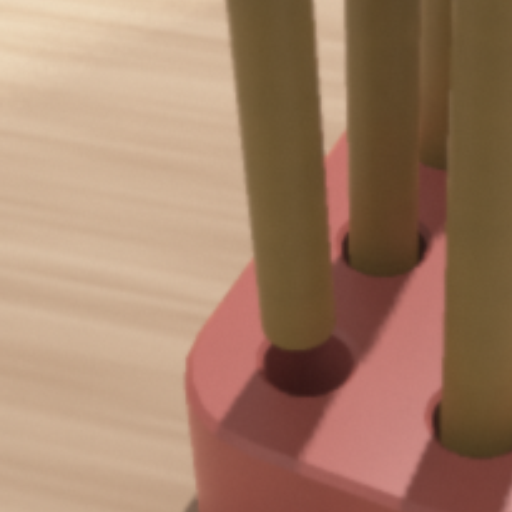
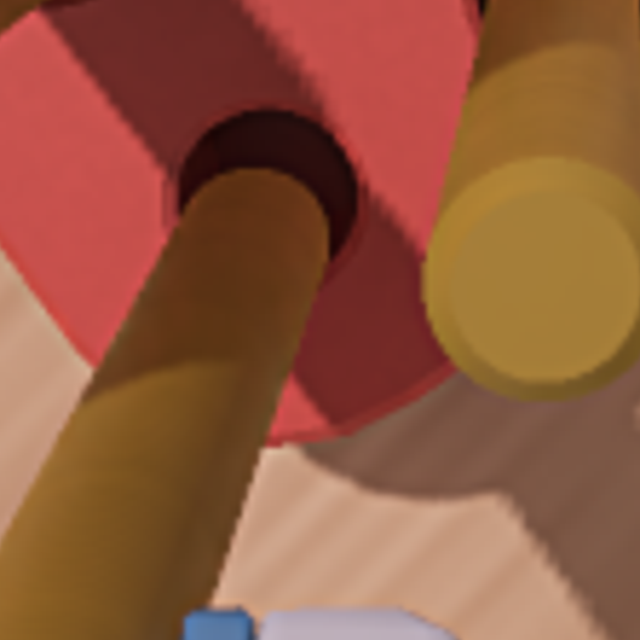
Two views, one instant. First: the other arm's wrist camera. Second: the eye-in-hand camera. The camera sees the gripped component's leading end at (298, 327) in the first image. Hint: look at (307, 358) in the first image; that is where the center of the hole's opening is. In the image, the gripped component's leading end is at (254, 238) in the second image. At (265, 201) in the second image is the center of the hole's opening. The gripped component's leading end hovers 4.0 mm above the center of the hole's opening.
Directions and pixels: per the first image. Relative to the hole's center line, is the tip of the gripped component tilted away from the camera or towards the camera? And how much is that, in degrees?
1° away
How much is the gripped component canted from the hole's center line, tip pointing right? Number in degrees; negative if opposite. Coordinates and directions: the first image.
1
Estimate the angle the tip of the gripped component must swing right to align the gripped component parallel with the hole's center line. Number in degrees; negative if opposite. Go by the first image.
-1
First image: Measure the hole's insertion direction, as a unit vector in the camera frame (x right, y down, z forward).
[0.05, 0.73, 0.68]
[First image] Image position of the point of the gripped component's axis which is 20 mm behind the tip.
(282, 140)
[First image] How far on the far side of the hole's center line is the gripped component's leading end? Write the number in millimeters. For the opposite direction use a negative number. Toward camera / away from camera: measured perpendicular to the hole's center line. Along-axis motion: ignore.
-0.3
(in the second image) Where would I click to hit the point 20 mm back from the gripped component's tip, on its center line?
(187, 391)
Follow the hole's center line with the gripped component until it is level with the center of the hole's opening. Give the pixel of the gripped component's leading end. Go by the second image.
(265, 217)
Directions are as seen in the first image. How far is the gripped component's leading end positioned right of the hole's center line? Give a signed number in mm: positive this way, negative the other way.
-0.6
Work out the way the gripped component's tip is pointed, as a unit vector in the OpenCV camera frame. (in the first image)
[0.08, 0.72, 0.69]
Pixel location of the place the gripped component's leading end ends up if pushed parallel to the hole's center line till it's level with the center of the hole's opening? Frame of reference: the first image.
(300, 361)
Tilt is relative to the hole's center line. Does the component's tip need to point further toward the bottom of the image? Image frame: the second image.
Yes
